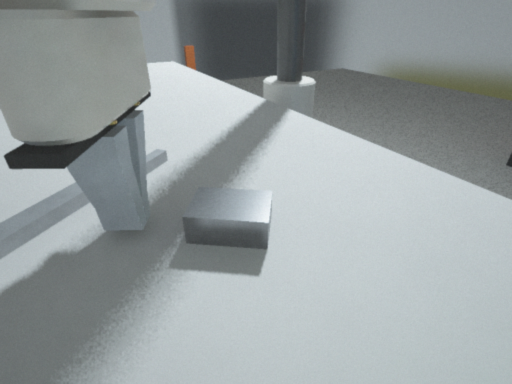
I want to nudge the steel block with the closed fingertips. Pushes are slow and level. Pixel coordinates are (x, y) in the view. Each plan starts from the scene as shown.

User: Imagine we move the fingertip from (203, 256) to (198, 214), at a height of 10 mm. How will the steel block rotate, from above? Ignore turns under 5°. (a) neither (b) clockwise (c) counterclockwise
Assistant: b

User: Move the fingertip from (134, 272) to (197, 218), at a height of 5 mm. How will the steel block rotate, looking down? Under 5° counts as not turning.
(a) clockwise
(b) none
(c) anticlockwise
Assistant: a

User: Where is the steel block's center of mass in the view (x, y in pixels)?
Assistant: (231, 216)

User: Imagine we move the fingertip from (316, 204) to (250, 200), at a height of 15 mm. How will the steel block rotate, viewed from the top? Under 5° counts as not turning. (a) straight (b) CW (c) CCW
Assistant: c

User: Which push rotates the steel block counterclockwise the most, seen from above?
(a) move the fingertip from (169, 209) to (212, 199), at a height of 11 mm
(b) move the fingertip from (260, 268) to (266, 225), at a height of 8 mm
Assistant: (b)

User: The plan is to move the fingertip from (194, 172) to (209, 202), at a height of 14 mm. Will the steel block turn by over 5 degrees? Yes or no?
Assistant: Yes

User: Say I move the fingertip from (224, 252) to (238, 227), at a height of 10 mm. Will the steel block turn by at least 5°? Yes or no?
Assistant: Yes

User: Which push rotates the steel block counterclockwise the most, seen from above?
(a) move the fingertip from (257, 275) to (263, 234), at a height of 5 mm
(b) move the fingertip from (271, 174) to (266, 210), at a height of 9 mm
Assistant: (a)
